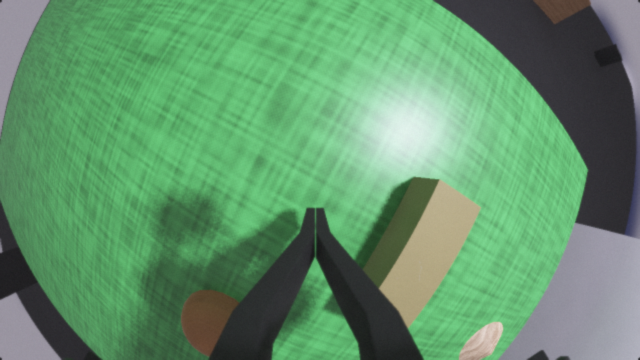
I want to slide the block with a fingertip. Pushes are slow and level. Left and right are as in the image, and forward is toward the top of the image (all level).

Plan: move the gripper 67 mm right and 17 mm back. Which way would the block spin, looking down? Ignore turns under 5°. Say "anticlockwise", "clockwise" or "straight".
clockwise
